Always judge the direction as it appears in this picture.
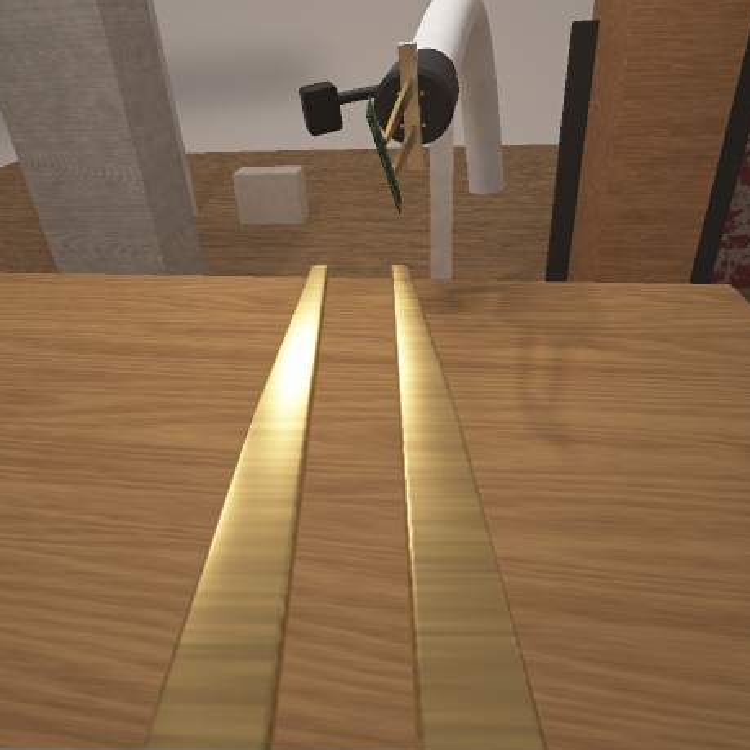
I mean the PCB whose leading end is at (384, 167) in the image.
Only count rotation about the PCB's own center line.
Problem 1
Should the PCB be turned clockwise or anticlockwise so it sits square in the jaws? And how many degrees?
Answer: 12° clockwise
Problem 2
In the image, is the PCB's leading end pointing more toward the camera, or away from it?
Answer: toward
